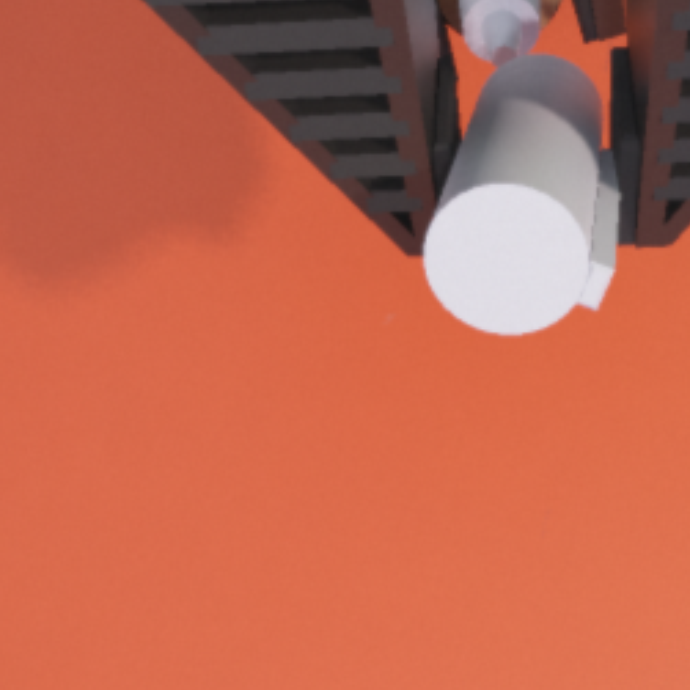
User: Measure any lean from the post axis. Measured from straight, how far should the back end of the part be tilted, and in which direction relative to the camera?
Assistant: 17°, away from the camera
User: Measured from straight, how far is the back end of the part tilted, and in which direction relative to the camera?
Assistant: 17°, toward the camera
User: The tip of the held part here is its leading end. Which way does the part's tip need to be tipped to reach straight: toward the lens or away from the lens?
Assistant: Toward the lens, by 17°.
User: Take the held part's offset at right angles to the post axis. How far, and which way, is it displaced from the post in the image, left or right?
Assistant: 4 mm right
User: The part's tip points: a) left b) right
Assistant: b
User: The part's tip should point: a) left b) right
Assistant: a
